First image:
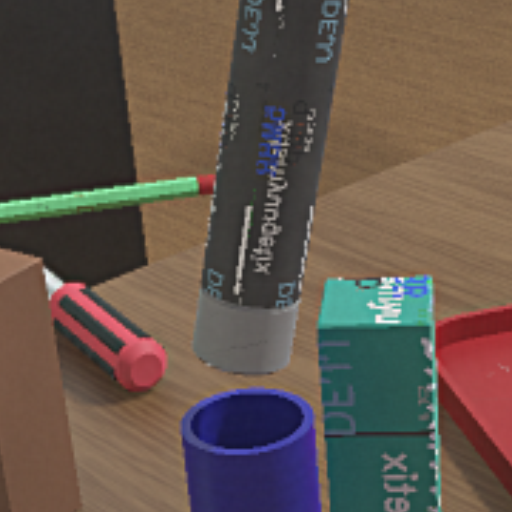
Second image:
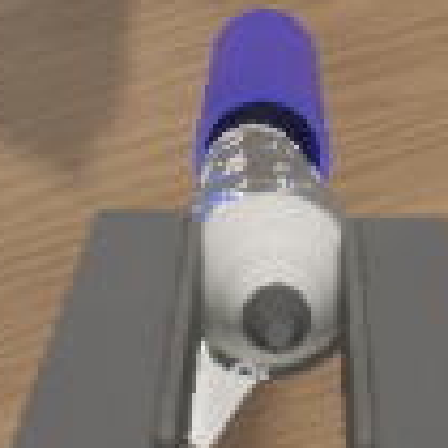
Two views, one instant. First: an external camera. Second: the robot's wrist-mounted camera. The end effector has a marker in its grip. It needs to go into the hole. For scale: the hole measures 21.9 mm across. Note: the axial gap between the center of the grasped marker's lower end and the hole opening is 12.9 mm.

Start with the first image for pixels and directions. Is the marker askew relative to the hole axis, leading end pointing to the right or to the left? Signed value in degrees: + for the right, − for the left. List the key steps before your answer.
Leading end at x=240, y=357
50 mm back along its center line: x=279, y=98
If it were straight, that would be at x=214, y=101
The difference has a component of 65.1 px to the right
At about 5.69 px/mm, that's 65.1 / 5.69 = 11.4 mm
Its back end leans asin(11.4 / 50) = 13° that way, so its leading end points to the left
Answer: -13

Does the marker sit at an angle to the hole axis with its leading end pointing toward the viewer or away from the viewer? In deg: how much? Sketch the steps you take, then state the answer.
If it were straight, the marker would be seen about 63° from end-on
It's seen about 67° from end-on
Its back end leans 67 - 63 = 4° away from the viewer, so its leading end points toward the viewer
Answer: 4 deg toward
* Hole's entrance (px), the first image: x=247, y=420
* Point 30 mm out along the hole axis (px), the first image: x=232, y=277
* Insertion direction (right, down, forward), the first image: [0.08, 0.88, 0.46]
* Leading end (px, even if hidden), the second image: x=253, y=176
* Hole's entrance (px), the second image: x=262, y=157
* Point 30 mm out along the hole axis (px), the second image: x=260, y=211
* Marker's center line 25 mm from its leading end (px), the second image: x=256, y=189
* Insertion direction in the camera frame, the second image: [0.00, -0.26, 0.97]
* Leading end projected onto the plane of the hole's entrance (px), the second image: x=254, y=155
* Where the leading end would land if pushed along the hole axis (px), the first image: x=246, y=416

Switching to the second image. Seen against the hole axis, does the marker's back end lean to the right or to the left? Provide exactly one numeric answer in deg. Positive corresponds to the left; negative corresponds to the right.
-1
